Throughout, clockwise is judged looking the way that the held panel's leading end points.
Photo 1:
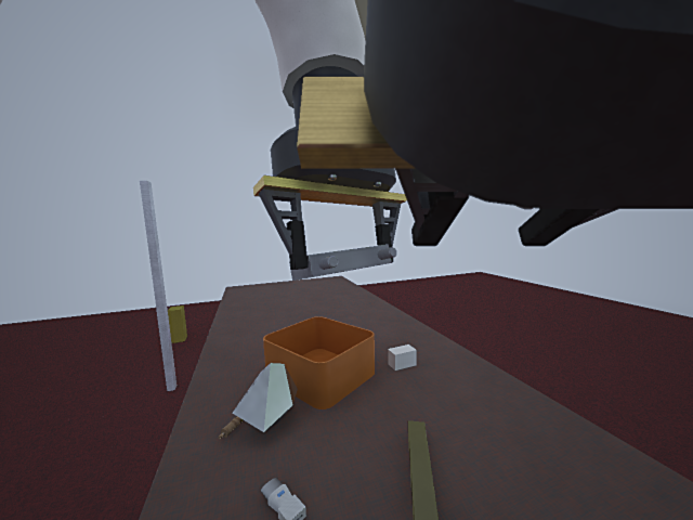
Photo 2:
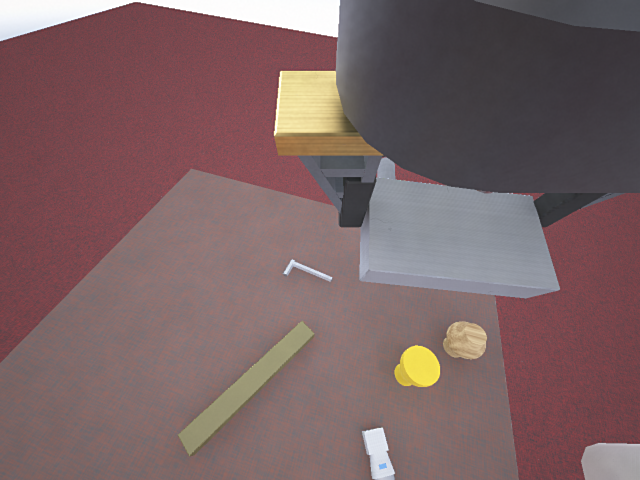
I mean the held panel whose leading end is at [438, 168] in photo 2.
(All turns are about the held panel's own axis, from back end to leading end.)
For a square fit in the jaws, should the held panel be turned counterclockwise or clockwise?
counterclockwise
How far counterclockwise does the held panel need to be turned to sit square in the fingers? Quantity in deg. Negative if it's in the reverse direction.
+5
